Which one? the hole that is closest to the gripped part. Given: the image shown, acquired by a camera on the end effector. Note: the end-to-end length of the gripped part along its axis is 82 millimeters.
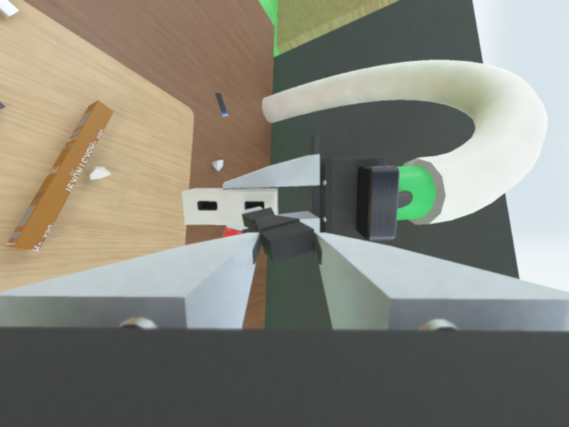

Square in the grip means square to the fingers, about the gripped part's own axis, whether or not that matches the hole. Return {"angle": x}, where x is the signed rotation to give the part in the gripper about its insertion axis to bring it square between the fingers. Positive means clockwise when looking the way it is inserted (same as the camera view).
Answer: {"angle": 9.5}
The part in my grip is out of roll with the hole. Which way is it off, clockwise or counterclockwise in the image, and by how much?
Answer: Counterclockwise, by 9.5°.
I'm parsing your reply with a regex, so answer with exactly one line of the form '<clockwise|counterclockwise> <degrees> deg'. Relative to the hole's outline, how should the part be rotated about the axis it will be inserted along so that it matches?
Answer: clockwise 9.5 deg
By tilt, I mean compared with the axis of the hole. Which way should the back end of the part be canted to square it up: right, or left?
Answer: It should be canted left.
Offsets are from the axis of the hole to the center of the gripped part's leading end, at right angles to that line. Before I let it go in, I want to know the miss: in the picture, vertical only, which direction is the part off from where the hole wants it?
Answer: Down
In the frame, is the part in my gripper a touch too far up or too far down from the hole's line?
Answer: down
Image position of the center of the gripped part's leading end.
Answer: (251, 211)
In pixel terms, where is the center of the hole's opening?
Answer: (254, 205)
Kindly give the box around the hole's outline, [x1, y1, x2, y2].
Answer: [244, 201, 263, 210]
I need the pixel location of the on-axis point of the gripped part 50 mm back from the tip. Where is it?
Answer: (272, 227)
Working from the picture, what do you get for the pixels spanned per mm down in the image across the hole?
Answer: 1.2
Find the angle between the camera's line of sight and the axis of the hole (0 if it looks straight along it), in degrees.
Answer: 12.3 degrees
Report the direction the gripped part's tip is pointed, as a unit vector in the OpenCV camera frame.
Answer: [-0.35, -0.19, 0.92]
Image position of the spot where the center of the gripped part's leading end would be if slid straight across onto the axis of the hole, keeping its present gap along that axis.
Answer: (251, 209)
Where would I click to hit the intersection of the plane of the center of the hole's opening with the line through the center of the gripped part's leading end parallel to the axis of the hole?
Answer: (254, 208)
